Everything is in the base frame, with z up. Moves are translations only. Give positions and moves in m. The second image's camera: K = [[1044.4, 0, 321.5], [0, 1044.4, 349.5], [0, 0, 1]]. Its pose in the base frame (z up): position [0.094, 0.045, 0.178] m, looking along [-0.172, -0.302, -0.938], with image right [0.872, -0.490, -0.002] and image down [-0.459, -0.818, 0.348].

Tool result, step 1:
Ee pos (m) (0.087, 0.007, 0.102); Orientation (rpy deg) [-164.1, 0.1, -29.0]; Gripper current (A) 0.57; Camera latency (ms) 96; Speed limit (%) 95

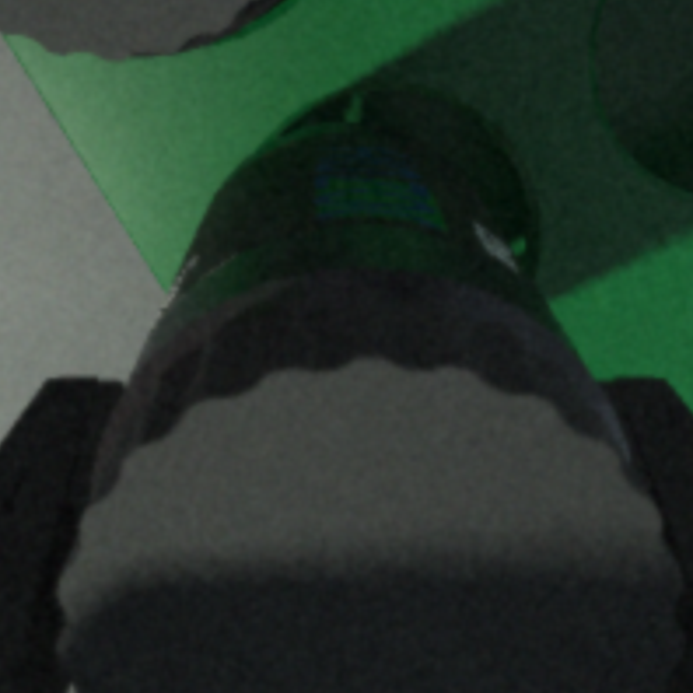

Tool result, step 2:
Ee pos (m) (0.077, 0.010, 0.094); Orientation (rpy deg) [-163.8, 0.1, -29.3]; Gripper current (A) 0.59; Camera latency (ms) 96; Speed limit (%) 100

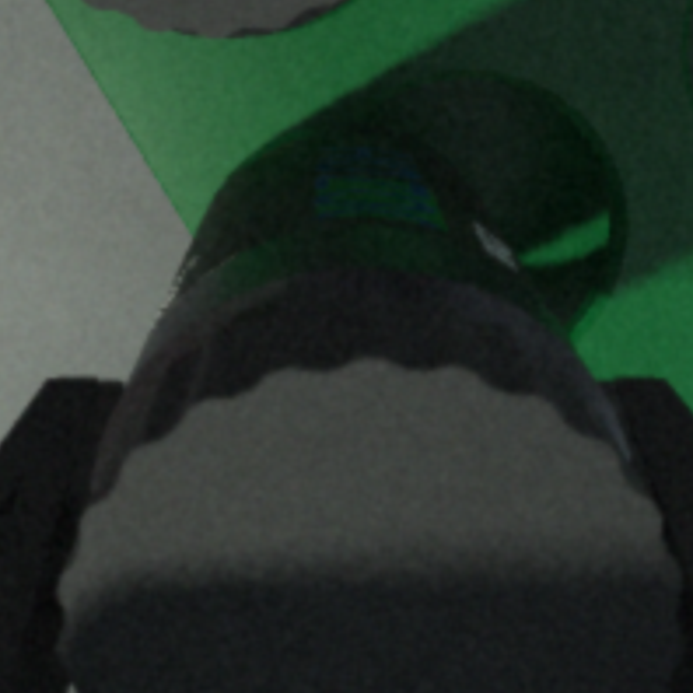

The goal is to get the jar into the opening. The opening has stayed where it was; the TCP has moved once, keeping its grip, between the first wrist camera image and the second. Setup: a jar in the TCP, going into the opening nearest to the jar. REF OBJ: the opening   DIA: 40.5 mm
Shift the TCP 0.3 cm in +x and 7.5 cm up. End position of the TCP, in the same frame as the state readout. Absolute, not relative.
(0.080, 0.010, 0.169)
